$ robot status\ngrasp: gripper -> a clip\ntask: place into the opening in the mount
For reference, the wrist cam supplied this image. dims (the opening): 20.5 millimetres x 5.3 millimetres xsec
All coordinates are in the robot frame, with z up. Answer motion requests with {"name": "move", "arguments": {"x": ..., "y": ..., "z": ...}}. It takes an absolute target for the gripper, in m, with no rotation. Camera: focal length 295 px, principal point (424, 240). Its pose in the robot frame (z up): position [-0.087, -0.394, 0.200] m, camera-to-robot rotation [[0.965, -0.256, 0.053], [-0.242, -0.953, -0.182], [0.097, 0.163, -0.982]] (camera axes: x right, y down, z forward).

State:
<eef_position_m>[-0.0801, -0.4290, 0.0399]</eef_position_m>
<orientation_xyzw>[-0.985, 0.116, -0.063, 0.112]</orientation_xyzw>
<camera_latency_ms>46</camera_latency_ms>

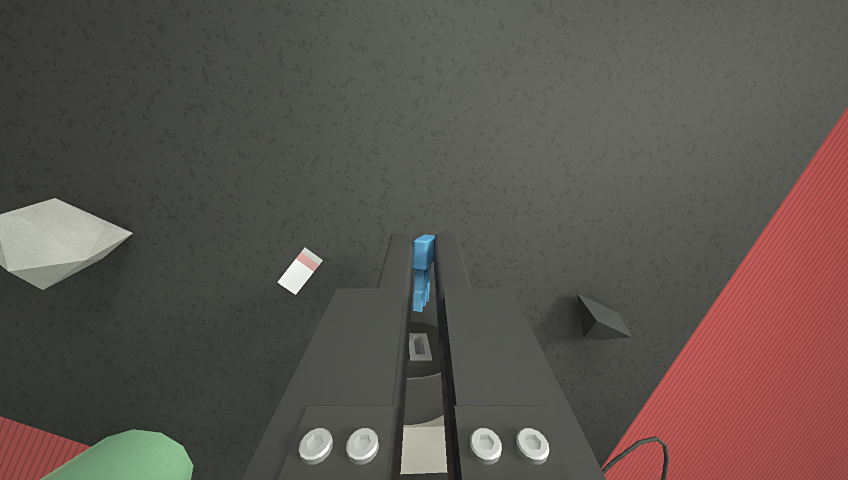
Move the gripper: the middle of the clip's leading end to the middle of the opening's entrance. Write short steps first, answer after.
Now at [-0.0801, -0.4290, 0.0399]
Move by [-0.0069, -0.0222, 0.0000]
x: -0.0801 - 0.0069 = -0.0870
y: -0.4290 - 0.0222 = -0.4512
z: 0.0399 + 0.0000 = 0.0399
Answer: {"name": "move", "arguments": {"x": -0.0870, "y": -0.4512, "z": 0.0399}}
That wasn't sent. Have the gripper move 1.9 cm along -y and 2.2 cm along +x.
{"name": "move", "arguments": {"x": -0.0581, "y": -0.4480, "z": 0.0399}}
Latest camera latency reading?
46 ms
